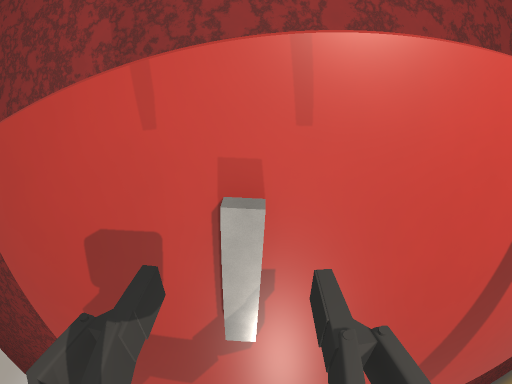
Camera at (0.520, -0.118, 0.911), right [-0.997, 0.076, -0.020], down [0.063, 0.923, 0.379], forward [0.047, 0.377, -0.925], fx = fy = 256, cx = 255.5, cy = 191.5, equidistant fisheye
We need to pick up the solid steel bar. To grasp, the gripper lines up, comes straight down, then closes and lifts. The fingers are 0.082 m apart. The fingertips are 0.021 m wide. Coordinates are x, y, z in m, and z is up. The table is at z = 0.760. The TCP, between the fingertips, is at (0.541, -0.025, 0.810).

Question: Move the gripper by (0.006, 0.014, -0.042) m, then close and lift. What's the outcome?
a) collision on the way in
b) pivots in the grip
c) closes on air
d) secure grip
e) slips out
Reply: d
